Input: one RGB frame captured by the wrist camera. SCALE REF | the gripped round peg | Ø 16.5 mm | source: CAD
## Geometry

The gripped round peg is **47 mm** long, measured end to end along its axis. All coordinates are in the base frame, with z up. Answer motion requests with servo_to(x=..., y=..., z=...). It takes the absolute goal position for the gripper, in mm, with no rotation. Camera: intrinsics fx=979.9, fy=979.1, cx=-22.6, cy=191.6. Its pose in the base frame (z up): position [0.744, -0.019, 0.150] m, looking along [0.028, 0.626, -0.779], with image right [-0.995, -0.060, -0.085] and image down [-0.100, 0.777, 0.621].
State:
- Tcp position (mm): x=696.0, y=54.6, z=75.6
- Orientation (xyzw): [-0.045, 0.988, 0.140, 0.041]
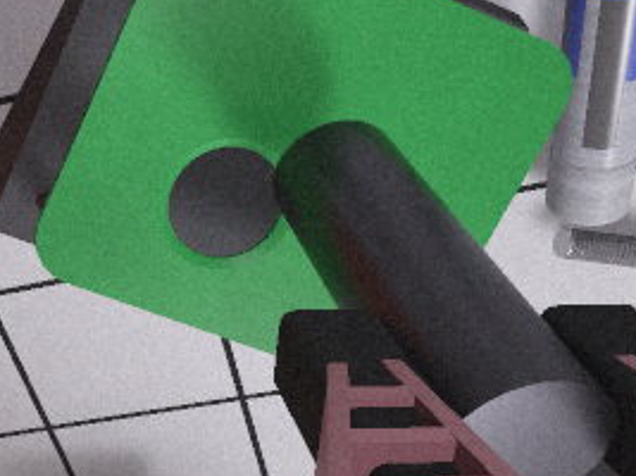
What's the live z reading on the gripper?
75.6 mm

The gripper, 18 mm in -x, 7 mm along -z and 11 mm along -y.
servo_to(x=678.0, y=43.6, z=68.6)
